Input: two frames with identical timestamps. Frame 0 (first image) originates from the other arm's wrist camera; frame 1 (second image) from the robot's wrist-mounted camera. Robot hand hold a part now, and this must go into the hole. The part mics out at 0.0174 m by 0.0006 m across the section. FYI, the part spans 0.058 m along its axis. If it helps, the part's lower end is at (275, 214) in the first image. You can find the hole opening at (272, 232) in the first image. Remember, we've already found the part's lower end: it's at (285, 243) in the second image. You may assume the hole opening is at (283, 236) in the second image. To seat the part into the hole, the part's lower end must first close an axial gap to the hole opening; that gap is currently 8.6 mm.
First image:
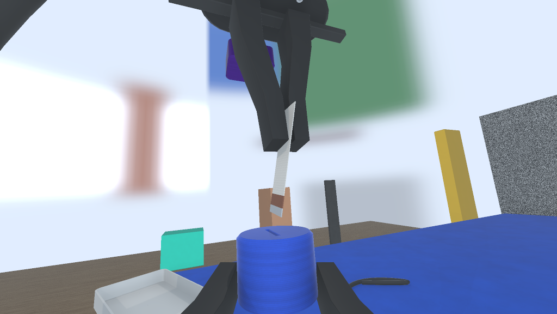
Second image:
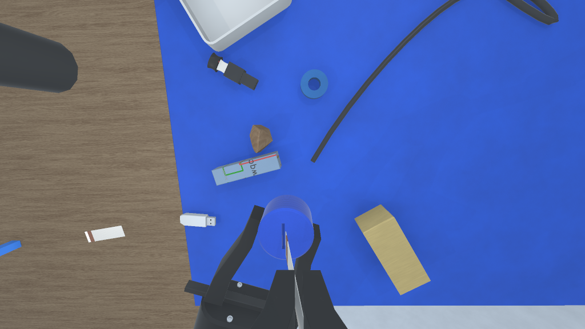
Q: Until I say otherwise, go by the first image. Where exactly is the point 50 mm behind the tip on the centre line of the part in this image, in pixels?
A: (287, 121)
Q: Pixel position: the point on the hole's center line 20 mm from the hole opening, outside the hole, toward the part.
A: (270, 191)
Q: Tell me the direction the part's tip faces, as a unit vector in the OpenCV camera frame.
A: [-0.13, 0.98, -0.15]
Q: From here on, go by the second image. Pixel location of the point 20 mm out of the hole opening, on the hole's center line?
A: (281, 254)
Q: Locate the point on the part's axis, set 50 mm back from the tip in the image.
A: (300, 318)
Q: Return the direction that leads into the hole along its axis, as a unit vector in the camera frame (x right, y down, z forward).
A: [0.03, -0.18, 0.98]
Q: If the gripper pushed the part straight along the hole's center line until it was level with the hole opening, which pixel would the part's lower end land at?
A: (286, 236)
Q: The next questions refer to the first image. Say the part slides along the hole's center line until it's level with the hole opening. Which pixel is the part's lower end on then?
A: (276, 231)
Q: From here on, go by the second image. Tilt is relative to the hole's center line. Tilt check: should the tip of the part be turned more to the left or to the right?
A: right
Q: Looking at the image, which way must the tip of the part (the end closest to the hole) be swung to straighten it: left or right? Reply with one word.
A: right
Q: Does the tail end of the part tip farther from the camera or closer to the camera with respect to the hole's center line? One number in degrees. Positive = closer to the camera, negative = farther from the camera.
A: -4
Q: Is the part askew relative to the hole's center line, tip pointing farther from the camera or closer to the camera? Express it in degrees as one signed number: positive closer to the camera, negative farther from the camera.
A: 4
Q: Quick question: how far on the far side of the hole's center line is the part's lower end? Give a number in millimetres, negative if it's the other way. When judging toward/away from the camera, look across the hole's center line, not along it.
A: 0
